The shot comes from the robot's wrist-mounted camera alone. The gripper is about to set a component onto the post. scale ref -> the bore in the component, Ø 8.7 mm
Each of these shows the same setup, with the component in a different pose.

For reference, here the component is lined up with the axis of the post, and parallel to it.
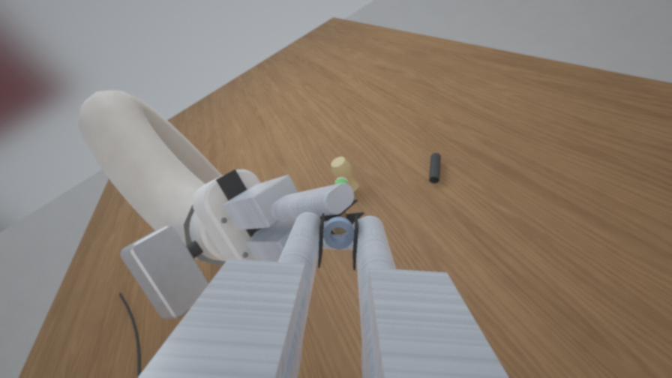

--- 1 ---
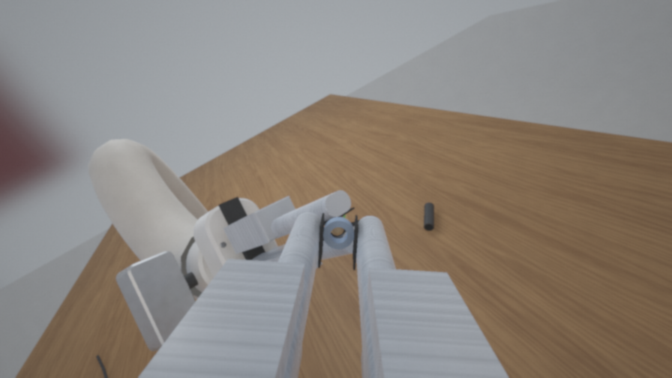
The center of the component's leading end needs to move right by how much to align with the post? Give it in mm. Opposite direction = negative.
-1.0
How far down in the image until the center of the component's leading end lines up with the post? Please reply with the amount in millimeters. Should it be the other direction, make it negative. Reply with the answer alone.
1.0
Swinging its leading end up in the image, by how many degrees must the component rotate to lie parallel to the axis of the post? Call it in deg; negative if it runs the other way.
-13
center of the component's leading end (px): [338, 230]

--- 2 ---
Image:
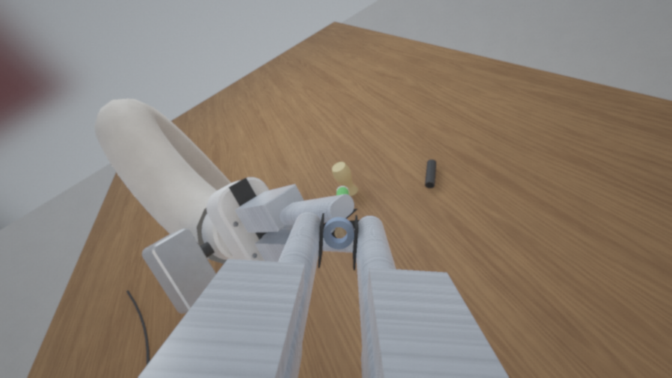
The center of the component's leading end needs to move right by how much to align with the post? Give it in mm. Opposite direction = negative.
1.3
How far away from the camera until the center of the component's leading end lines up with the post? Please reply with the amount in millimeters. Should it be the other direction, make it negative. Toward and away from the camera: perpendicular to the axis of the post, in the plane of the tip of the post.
13.4
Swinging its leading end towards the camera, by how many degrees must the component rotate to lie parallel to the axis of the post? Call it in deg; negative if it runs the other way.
0
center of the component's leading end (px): [338, 230]
